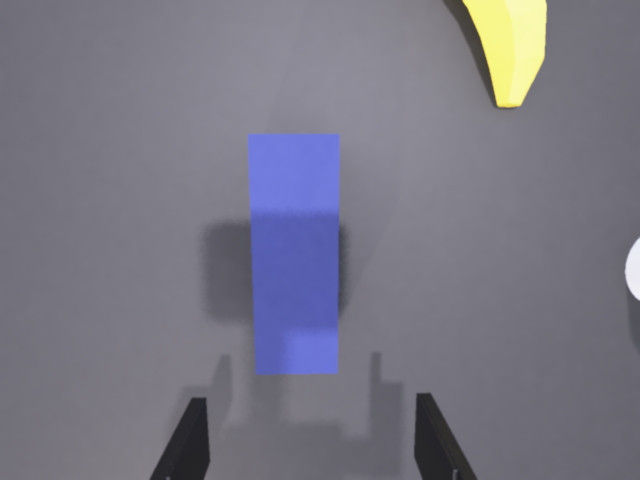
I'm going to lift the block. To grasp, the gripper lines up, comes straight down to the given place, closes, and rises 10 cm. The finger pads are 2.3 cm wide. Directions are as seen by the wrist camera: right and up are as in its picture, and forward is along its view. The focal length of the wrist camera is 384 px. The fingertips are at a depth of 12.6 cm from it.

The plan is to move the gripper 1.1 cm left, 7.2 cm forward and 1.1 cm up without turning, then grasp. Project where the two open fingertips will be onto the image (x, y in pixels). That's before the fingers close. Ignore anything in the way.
(227, 338) and (358, 336)

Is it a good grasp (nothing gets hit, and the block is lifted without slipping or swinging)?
Yes.

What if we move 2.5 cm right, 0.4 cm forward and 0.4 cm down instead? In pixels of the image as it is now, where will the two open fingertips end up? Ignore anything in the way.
(284, 434) and (484, 429)

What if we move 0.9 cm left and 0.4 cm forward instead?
(184, 424) and (386, 419)

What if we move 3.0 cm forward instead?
(229, 393) and (396, 389)

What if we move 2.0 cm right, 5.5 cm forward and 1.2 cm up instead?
(284, 346) and (428, 343)
